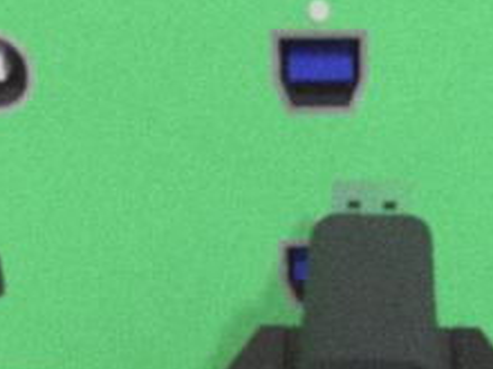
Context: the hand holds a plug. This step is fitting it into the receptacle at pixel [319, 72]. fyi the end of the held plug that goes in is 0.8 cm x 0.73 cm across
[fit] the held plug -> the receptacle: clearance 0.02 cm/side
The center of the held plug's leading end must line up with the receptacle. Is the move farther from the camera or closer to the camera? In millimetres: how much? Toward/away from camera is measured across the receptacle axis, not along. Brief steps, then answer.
Tip at (372, 210), receptacle at (319, 72)
Gap along the axis ≈ 7.0 mm
Pushed straight in, it lands at (372, 179)
Its miss has a component of 104.2 px farther from the camera
Scale that way ≈ 8.77 px/mm
Offset = 104.2 / 8.77 = 11.9 mm
=> closer, 11.9 mm
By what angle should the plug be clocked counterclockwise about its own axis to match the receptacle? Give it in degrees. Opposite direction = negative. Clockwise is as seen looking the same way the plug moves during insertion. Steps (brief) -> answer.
Across its tip, its midline runs from (333, 210) to (411, 210)
Matched to the receptacle, that would run from (333, 210) to (411, 210)
So it's rolled about 0°
=> 0
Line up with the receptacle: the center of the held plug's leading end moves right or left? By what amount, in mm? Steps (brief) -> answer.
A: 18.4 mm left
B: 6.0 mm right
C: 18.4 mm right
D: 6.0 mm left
Tip at (372, 210), receptacle at (319, 72)
Gap along the axis ≈ 7.0 mm
Pushed straight in, it lands at (372, 179)
Its miss has a component of 57.2 px right
Scale that way ≈ 9.53 px/mm
Offset = 57.2 / 9.53 = 6.0 mm
=> D
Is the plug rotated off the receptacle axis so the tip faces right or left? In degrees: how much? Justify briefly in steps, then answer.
Tip at (372, 210)
20 mm back along its center line: (370, 315)
If it were straight, that would be at (372, 316)
The difference has a component of 2.0 px left
At about 11.04 px/mm, that's 2.0 / 11.04 = 0.2 mm
Its tail end leans asin(0.2 / 20) = 1° that way, so its tip points right
=> right, 1 degree
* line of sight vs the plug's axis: 28 degrees
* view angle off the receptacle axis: 23 degrees
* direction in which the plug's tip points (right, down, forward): [0.03, -0.58, 0.81]
